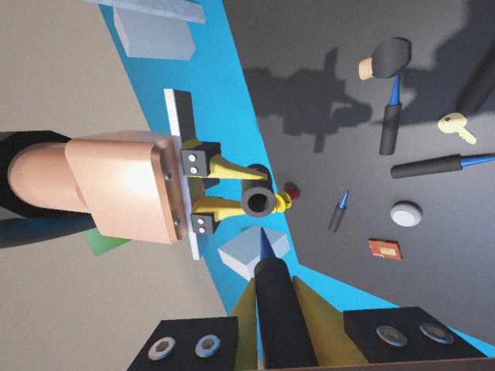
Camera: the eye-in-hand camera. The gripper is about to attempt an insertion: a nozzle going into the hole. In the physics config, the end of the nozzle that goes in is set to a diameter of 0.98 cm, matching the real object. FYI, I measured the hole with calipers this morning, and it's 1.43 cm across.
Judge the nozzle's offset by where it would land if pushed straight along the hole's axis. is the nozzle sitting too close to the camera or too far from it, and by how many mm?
too far from the camera, 13 mm
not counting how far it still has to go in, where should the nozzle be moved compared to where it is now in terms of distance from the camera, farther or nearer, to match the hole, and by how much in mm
nearer, 13 mm
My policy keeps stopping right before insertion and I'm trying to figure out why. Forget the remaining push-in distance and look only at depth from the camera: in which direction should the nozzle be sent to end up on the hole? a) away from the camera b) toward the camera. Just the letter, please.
b
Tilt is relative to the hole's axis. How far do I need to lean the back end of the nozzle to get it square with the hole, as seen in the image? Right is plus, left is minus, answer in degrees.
-3.9°
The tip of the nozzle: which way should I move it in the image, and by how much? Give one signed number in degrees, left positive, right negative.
-3.9°
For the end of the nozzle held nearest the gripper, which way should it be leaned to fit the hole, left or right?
left
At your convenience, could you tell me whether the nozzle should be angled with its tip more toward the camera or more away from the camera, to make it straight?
Toward
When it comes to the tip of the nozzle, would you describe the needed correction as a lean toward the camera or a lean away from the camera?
Toward
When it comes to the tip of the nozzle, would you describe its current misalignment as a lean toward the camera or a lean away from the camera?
Away
